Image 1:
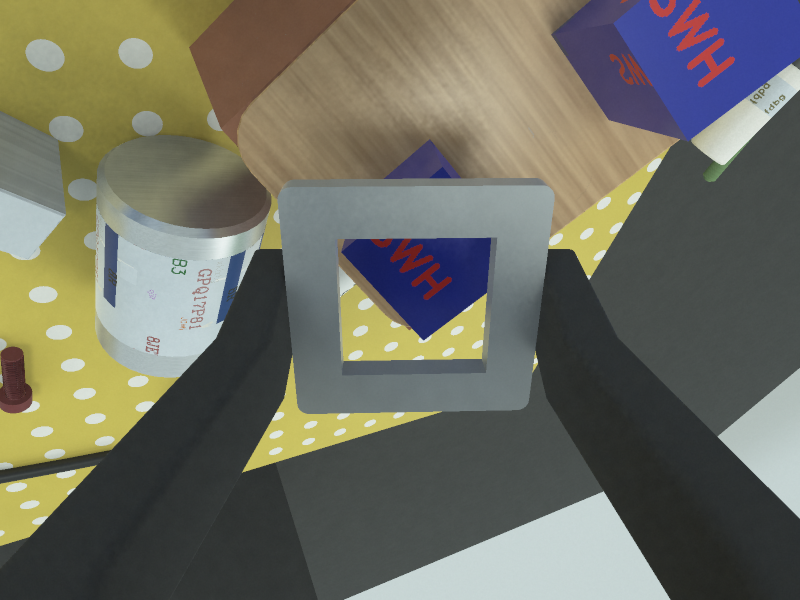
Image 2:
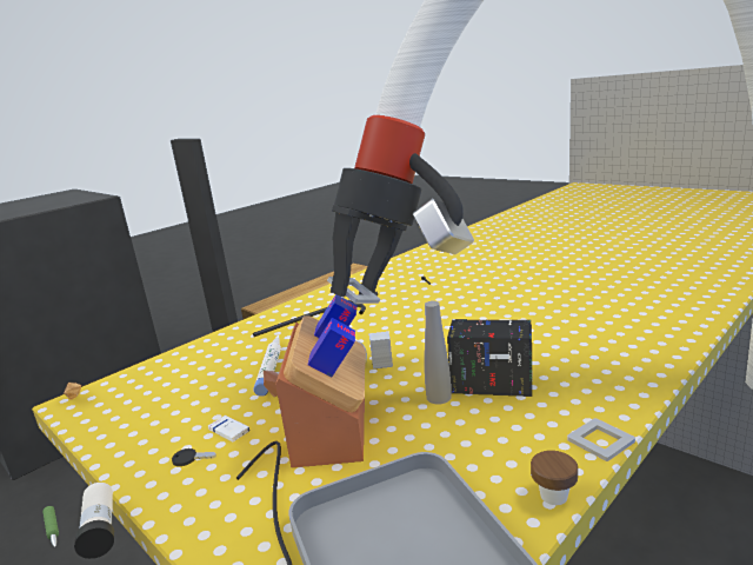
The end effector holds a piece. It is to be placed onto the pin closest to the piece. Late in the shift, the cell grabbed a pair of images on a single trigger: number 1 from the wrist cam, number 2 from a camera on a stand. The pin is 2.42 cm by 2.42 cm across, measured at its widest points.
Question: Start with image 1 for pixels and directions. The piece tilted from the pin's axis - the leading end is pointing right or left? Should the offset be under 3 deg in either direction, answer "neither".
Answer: neither
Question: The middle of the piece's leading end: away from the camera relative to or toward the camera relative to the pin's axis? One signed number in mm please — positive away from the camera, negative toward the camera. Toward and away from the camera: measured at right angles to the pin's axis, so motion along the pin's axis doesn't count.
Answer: 2.2
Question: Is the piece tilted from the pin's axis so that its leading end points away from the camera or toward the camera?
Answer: Toward
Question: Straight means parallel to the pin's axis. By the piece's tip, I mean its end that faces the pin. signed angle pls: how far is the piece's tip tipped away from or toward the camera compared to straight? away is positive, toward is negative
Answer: -4°
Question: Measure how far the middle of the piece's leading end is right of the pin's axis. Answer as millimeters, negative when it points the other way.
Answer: -4.2
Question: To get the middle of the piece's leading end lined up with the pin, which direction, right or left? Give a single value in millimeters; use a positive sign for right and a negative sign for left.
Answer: 4.2
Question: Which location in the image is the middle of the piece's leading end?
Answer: (413, 297)
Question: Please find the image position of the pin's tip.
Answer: (432, 259)
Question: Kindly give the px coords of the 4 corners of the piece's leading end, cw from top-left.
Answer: (280, 179), (548, 177), (522, 394), (301, 398)
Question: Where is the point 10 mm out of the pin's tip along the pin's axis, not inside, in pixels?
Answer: (435, 277)
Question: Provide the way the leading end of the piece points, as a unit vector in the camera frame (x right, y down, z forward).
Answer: [-0.03, -0.45, 0.89]
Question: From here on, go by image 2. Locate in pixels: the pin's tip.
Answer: (346, 304)
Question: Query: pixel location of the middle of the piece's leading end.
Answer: (353, 292)
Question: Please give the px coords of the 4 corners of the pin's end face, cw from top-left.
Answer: (336, 293), (357, 305), (356, 314), (334, 302)
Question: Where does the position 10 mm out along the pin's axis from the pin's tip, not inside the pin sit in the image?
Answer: (351, 295)
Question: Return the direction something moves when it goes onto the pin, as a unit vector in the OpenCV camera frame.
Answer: [-0.52, 0.81, 0.29]
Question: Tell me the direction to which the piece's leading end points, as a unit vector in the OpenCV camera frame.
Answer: [-0.45, 0.85, 0.27]
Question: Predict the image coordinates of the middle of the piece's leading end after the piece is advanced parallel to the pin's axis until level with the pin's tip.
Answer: (346, 302)
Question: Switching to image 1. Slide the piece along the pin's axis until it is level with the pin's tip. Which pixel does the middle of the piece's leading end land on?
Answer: (411, 272)
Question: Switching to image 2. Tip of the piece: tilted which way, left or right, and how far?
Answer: 4° to the right
